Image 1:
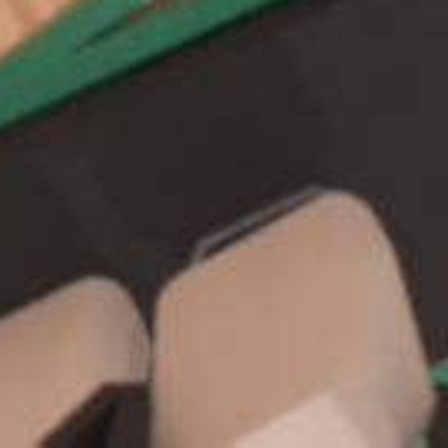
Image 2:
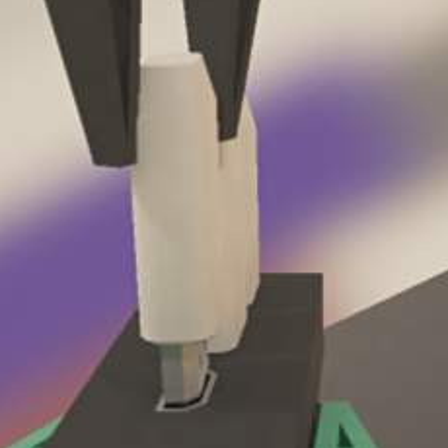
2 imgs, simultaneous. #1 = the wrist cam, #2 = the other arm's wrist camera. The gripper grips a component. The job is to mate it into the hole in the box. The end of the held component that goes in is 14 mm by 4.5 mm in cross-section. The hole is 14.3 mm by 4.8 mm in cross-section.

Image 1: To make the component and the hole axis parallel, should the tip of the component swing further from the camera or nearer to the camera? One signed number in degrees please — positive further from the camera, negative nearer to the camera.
-1
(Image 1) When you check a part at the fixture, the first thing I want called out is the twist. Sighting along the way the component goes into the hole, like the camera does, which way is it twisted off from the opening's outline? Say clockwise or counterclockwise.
counterclockwise
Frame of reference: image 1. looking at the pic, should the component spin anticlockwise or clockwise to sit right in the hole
clockwise
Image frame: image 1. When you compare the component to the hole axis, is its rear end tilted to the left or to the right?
Right
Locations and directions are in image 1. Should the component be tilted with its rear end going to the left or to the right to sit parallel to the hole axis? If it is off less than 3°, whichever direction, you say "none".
none
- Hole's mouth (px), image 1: [272, 247]
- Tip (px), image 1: [273, 252]
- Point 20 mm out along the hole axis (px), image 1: [270, 335]
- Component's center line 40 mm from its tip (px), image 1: [293, 444]
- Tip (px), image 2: [188, 381]
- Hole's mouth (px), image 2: [189, 388]
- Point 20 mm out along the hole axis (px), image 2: [183, 247]
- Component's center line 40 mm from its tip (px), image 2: [172, 90]
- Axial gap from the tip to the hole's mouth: 1.0 mm
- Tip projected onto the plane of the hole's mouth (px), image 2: [188, 388]
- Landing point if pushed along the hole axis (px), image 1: [273, 248]
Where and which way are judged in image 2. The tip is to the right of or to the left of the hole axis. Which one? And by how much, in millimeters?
Left, 0.1 mm
